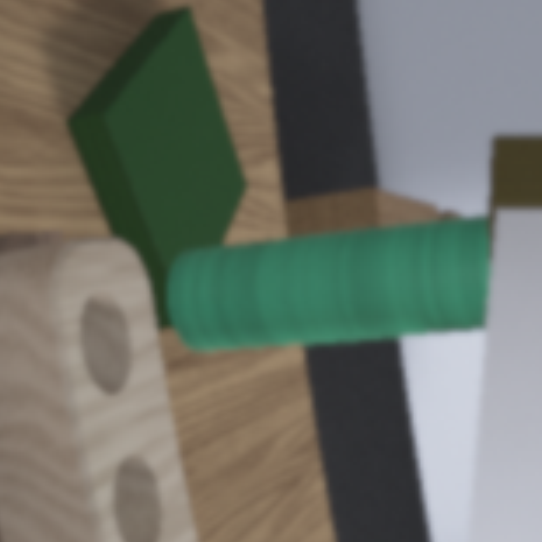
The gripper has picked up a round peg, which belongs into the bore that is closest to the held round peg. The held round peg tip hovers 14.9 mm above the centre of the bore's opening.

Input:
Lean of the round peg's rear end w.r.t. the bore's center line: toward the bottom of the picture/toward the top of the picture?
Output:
down

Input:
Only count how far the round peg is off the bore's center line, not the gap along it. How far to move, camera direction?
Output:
3.8 mm toward the camera.

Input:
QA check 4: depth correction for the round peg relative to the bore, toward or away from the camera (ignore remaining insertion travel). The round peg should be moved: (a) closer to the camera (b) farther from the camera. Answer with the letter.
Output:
a

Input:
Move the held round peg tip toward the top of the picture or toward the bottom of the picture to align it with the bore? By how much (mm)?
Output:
down, 4.5 mm

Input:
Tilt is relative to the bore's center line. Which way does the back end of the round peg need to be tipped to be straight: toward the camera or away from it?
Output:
The back end needs to be tipped away from the camera.

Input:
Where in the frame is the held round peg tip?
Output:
[196, 300]

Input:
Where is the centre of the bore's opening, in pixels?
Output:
[106, 342]

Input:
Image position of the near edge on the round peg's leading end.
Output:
[168, 303]

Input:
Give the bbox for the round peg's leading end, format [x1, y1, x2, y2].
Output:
[167, 249, 222, 351]

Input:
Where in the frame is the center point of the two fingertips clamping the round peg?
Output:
[525, 239]

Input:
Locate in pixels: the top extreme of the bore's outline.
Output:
[99, 290]

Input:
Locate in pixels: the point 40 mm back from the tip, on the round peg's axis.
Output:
[438, 277]

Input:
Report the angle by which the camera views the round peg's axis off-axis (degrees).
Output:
57°

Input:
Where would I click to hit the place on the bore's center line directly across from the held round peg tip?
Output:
[190, 331]

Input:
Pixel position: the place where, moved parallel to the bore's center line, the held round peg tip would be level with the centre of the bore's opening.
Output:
[114, 312]
